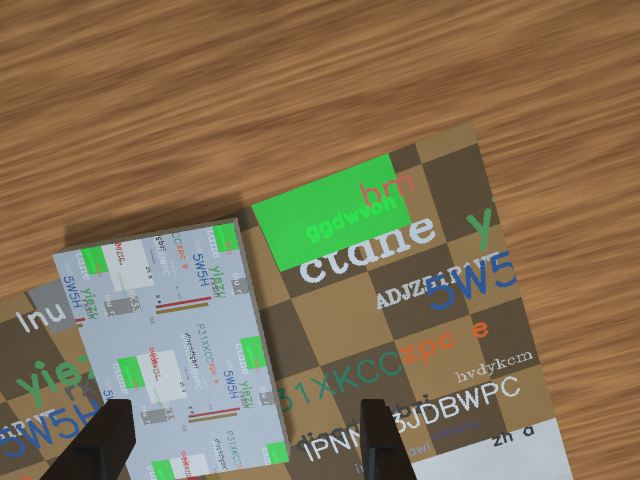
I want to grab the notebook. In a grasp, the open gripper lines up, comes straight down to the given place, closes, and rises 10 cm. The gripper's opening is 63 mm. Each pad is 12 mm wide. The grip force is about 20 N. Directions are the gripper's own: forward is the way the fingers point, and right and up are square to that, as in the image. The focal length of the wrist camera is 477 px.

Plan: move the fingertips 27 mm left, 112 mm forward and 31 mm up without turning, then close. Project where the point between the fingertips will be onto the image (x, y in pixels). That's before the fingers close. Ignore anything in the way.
(220, 218)

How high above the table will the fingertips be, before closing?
8 mm

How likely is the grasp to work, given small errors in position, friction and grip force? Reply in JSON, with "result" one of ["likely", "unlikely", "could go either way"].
{"result": "unlikely"}
